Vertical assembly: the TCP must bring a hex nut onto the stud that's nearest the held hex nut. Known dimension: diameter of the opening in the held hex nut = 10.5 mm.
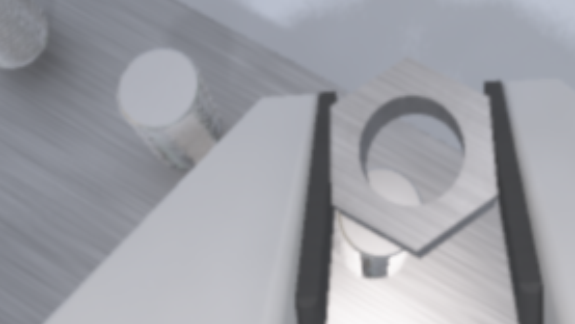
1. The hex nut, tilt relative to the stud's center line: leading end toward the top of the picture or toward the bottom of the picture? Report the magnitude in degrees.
1.3° up
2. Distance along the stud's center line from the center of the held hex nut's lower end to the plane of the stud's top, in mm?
Unclear from nearly end-on: roughly 0 to 11 mm. A look from the side would settle it.
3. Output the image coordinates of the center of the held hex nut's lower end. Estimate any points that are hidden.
(415, 164)
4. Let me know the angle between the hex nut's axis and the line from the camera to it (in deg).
10.0
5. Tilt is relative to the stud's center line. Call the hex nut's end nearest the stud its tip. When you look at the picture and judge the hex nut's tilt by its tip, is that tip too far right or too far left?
The tip is too far right.
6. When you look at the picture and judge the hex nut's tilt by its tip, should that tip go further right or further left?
The tip should go further left.
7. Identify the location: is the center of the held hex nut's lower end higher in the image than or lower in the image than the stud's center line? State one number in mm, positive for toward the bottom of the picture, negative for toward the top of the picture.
-3.5
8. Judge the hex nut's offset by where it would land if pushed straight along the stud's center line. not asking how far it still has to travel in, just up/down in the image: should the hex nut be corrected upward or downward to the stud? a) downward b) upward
a
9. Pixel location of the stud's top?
(380, 211)
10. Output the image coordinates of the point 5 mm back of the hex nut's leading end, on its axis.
(413, 155)
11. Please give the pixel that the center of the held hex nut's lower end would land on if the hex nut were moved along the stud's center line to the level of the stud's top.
(410, 178)
